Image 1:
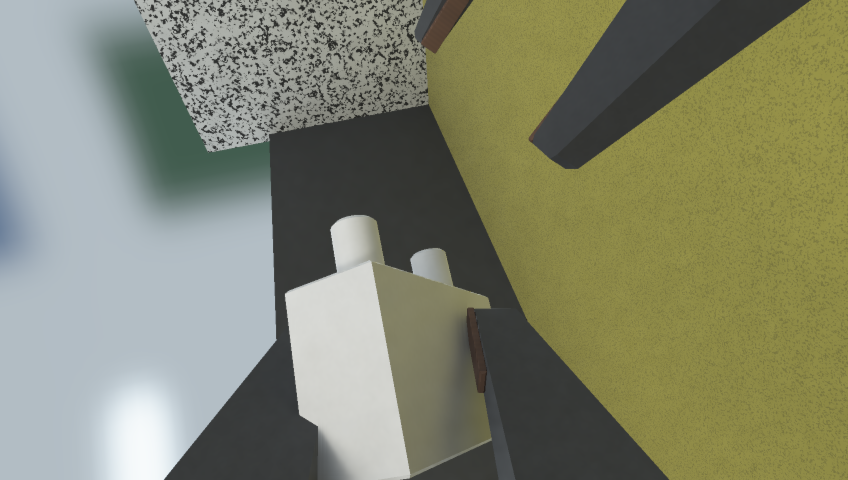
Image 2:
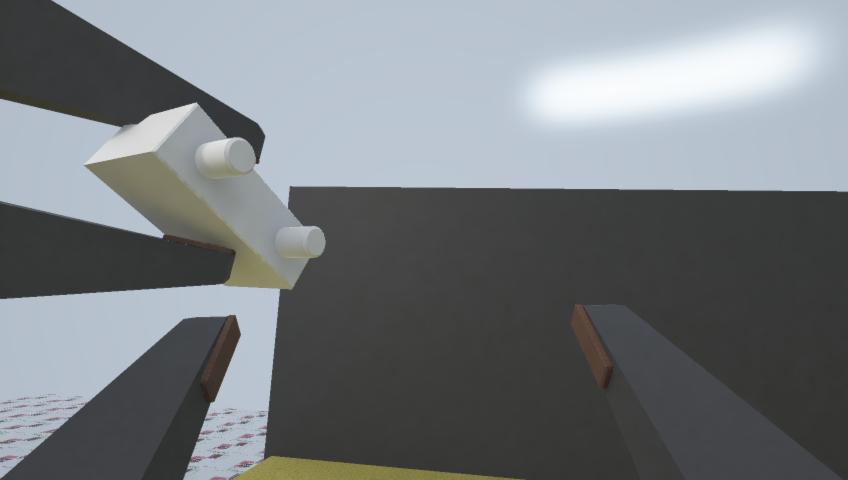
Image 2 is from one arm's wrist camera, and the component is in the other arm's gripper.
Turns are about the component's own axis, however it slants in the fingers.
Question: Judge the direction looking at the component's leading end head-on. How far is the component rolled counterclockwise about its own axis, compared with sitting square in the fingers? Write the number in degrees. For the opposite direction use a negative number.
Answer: -29

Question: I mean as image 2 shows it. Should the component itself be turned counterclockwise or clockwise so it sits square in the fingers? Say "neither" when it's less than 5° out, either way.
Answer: Counterclockwise
